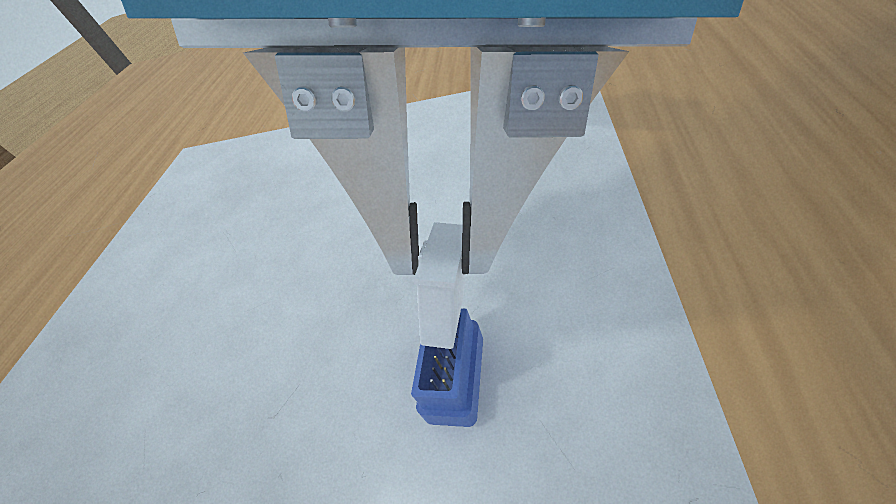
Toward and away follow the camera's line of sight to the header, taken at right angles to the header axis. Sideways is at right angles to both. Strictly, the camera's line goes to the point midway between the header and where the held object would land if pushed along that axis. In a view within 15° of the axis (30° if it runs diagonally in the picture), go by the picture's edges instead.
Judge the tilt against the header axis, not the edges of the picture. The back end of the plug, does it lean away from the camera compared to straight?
Yes

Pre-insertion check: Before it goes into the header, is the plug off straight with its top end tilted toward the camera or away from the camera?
Its top end is tilted 7° away from the camera.

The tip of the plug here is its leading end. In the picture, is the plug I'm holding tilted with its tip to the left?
Yes

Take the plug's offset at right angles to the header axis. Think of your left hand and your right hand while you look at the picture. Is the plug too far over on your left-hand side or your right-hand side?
It's too far over on the right-hand side.

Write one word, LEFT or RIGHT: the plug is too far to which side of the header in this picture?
RIGHT

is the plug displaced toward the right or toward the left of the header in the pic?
toward the right

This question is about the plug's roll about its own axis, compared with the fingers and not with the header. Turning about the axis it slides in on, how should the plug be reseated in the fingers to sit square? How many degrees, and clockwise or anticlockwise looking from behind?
11 degrees anticlockwise

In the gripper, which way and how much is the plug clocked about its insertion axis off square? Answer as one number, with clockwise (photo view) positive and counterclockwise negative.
11°

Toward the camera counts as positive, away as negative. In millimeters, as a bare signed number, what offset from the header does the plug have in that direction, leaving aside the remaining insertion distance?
-7.1
